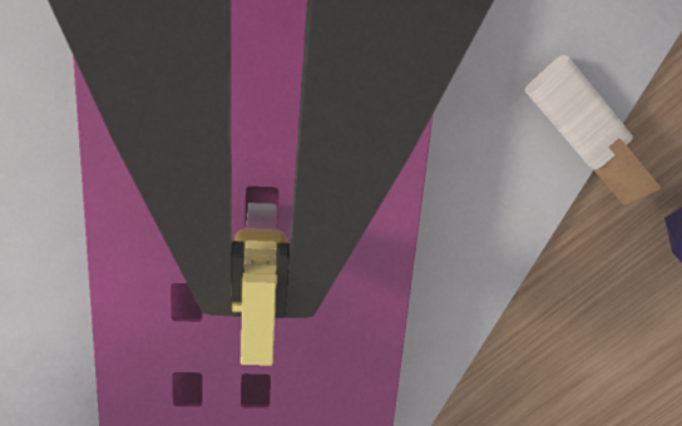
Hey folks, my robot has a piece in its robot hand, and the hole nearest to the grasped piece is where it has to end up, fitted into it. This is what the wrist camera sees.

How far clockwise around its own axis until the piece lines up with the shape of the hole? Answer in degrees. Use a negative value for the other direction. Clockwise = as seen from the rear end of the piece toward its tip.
0
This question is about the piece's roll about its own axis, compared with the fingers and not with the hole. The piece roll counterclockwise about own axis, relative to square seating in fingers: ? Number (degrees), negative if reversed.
0
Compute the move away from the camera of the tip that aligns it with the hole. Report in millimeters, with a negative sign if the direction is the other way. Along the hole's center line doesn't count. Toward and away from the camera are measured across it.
-3
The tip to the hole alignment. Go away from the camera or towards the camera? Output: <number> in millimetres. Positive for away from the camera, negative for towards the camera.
-3
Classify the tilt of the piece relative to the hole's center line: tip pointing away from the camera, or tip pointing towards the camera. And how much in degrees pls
0°
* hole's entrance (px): x=261, y=208
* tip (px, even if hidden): x=261, y=221
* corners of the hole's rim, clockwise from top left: x=245, y=185, x=279, y=187, x=277, y=229, x=244, y=228
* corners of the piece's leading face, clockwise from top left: x=248, y=203, x=275, y=204, x=274, y=239, x=247, y=238
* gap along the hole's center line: 2 mm
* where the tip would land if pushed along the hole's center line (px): x=261, y=218
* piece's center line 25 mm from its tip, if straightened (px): x=260, y=262
